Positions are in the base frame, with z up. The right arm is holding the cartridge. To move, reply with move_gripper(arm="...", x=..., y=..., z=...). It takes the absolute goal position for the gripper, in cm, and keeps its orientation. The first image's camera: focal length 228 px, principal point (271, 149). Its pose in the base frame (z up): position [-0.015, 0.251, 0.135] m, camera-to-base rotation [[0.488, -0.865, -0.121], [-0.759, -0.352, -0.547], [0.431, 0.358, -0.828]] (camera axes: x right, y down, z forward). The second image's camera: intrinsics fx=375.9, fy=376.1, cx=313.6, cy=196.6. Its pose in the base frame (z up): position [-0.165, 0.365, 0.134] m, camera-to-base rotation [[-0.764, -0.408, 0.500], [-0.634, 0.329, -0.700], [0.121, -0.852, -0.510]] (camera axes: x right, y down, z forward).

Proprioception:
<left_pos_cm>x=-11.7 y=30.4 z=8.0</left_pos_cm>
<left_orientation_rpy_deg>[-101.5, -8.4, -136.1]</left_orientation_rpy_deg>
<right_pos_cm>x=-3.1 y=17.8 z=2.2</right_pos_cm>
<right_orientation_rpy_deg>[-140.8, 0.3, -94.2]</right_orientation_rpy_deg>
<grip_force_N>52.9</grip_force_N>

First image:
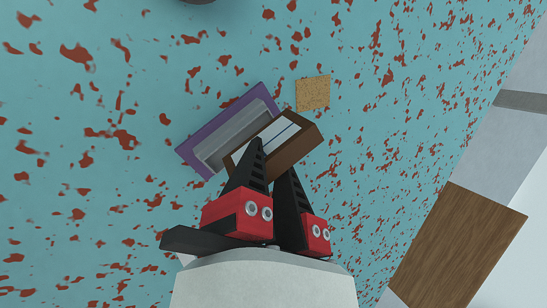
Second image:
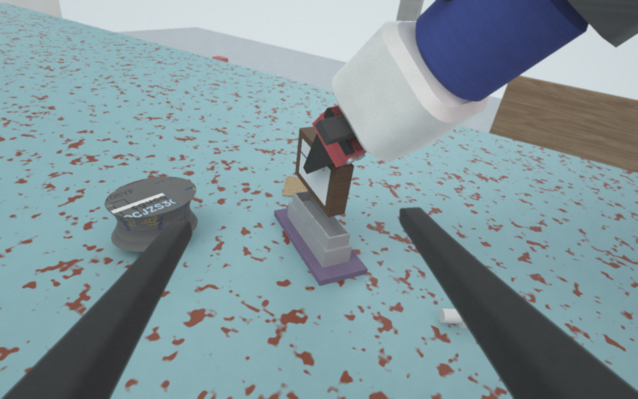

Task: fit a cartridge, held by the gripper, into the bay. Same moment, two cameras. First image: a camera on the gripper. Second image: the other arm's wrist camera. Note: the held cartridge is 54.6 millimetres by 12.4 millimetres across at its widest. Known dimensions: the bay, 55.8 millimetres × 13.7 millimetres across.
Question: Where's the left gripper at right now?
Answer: x=-11.7 y=30.4 z=8.0

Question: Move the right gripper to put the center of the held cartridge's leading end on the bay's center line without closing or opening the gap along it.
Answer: move_gripper(arm="right", x=-3.9, y=18.4, z=2.2)

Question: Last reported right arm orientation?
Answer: [-140.8, 0.3, -94.2]

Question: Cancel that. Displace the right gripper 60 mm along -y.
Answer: move_gripper(arm="right", x=-3.1, y=11.8, z=2.2)
